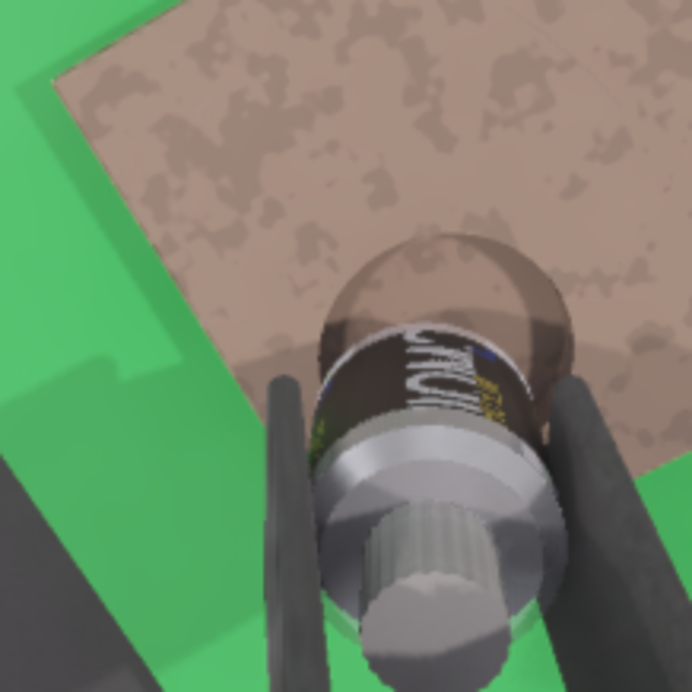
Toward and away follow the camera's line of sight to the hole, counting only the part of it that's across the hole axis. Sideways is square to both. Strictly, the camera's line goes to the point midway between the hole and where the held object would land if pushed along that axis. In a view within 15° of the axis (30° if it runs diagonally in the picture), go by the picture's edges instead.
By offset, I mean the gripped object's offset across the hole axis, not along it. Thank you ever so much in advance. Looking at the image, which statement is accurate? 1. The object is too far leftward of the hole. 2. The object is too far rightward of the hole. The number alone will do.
1
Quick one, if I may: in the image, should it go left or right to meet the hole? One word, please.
right
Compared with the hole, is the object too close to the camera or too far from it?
Too far
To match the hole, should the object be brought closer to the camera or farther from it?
Closer
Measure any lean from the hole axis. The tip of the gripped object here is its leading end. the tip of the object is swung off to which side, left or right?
right
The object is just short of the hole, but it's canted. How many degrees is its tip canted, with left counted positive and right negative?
-6°
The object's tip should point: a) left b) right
a
